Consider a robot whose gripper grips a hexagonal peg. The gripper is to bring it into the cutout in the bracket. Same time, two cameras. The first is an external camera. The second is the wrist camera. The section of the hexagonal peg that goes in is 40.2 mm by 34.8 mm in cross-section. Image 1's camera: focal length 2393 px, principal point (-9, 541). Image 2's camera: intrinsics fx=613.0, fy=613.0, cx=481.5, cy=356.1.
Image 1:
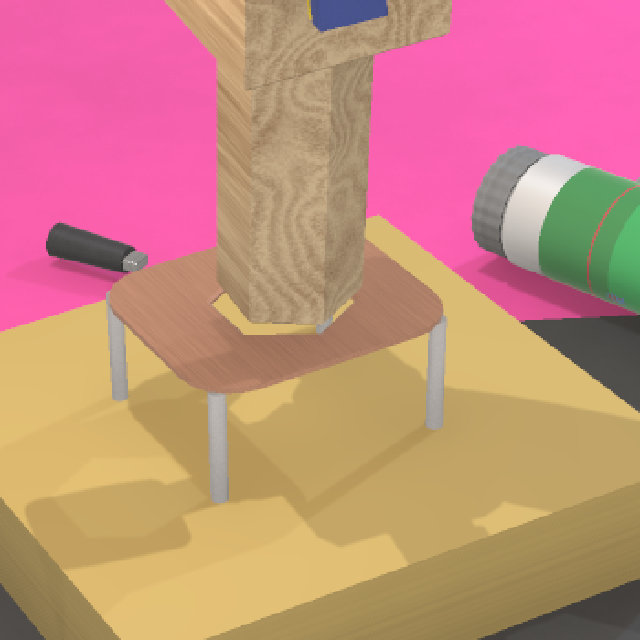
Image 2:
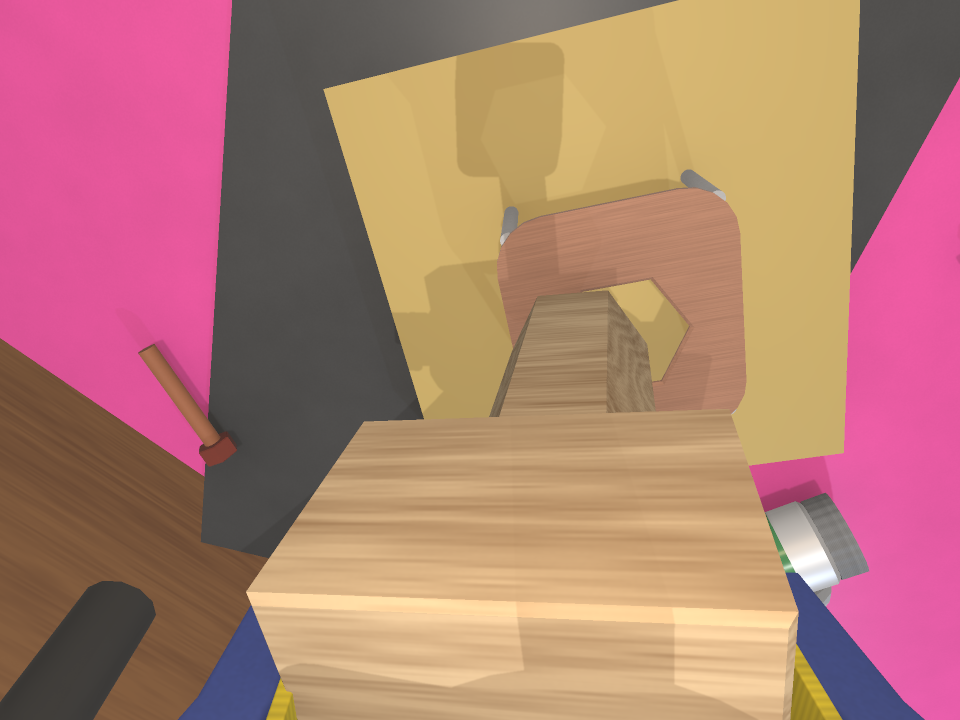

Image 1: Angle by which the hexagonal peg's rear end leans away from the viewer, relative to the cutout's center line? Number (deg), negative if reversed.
-7
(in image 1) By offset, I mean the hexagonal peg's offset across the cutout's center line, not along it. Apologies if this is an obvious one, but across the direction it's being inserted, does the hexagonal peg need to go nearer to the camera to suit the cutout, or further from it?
further
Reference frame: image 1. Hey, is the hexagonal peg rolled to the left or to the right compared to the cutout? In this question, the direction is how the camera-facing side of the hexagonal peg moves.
left
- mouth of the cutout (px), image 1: (282, 299)
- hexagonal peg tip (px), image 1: (289, 287)
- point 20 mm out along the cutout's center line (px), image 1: (282, 238)
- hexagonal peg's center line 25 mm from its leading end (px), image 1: (291, 214)
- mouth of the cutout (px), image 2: (623, 339)
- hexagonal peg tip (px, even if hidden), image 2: (577, 346)
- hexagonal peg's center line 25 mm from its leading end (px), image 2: (573, 385)
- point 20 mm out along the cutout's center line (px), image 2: (633, 367)
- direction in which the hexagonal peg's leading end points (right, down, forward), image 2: [0.19, -0.42, 0.89]
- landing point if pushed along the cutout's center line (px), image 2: (574, 329)
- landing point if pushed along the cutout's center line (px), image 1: (289, 328)
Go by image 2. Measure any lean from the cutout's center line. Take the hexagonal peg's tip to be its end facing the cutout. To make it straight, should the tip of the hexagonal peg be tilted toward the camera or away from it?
The tip should be tilted 3° toward the camera.
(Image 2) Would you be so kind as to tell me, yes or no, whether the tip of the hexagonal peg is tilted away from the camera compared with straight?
Yes
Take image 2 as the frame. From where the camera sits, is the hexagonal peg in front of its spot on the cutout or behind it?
in front
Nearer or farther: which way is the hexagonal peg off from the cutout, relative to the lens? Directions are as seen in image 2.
Nearer
